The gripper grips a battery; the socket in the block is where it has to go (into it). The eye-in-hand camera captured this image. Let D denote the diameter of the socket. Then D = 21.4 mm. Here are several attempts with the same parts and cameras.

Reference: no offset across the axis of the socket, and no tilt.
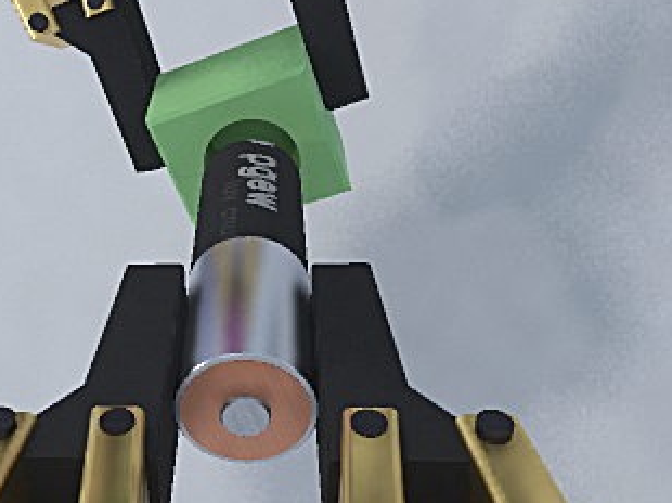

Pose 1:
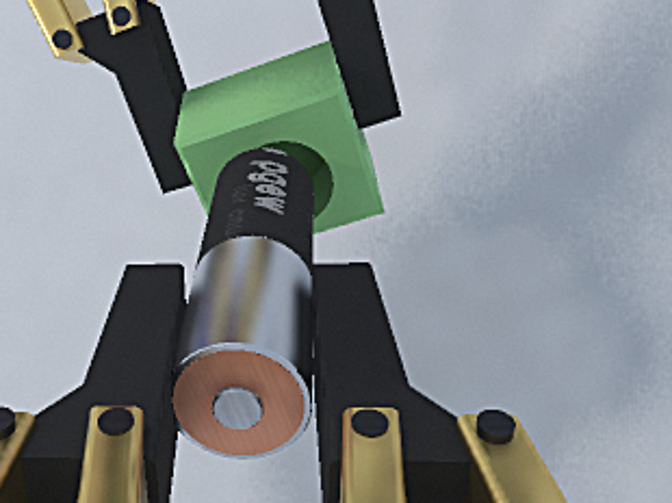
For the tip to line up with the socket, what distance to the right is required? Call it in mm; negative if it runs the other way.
4.1

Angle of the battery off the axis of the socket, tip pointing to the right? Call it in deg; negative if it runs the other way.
3

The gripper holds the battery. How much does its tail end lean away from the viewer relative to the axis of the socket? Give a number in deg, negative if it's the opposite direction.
-3

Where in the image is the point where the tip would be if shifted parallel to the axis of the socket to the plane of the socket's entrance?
(264, 185)

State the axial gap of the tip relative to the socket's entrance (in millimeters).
3.2 mm

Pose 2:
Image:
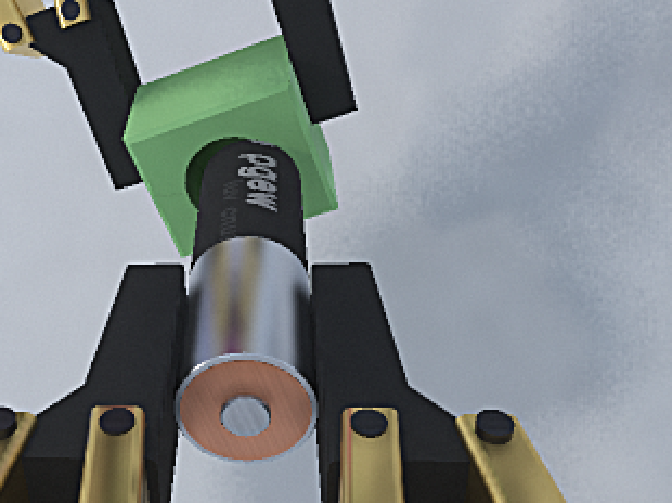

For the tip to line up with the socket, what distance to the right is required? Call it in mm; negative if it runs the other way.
-3.5

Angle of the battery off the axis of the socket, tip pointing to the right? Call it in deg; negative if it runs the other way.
1

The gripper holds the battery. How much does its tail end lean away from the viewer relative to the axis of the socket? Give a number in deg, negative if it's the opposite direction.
-1

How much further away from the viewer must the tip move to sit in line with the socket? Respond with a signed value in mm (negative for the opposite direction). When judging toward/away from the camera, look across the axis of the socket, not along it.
-0.1

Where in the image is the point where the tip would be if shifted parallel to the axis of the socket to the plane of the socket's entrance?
(251, 183)

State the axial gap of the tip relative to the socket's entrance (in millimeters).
0.4 mm
